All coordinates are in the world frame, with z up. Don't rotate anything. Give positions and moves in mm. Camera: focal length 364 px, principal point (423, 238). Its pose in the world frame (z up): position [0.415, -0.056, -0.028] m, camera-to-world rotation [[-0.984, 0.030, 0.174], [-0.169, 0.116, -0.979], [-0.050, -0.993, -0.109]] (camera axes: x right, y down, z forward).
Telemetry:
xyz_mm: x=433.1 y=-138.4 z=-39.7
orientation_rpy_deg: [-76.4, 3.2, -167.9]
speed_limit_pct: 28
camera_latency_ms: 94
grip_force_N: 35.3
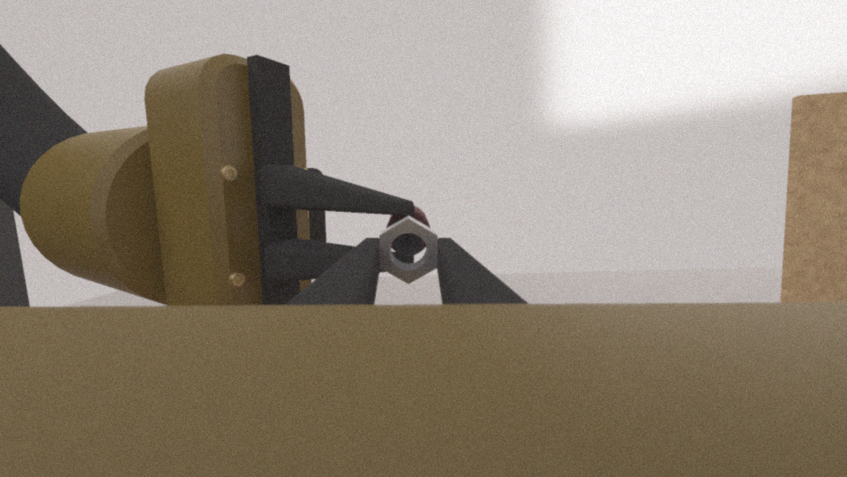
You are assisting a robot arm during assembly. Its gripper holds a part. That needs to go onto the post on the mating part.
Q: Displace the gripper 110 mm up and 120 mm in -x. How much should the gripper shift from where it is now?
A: x=-120.0 y=0.0 z=110.0
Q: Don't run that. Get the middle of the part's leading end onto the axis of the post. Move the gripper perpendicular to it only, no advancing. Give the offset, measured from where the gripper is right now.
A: x=0.1 y=0.0 z=0.2
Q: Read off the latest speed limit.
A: 28%
